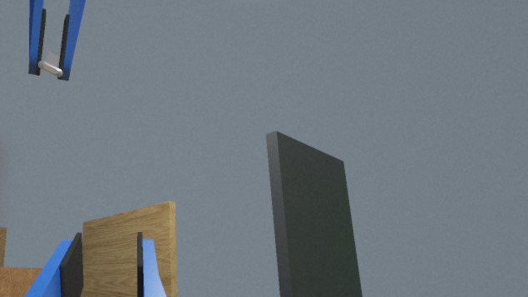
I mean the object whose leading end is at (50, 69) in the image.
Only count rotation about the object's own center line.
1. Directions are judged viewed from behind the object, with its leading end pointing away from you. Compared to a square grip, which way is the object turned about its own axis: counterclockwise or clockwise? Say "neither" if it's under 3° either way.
counterclockwise
